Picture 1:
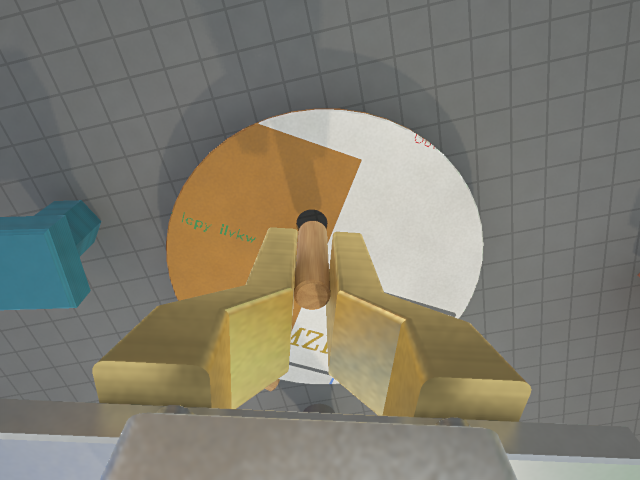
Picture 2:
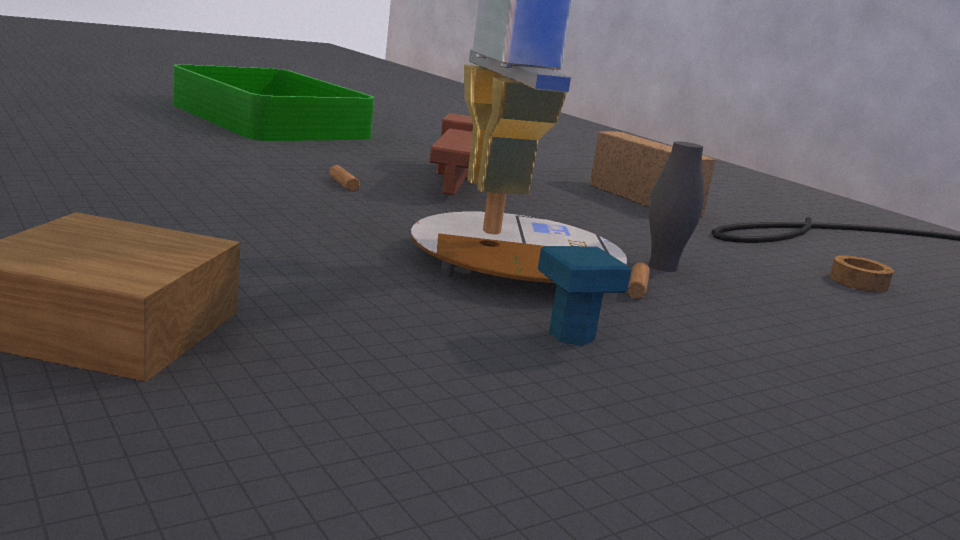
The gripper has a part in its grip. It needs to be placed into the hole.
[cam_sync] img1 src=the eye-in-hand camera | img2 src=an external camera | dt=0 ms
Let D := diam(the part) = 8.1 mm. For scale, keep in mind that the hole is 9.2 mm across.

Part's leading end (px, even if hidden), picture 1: (312, 232)
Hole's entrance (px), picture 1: (311, 223)
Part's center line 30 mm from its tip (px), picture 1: (312, 293)
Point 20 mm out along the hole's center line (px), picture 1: (311, 258)
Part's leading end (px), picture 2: (491, 232)
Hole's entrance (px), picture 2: (489, 243)
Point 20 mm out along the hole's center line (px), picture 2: (495, 199)
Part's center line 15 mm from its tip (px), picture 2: (496, 198)
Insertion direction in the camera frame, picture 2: [-0.13, 0.94, 0.31]
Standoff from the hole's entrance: 5.1 mm
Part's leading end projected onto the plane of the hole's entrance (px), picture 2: (490, 243)
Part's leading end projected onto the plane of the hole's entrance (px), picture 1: (312, 225)
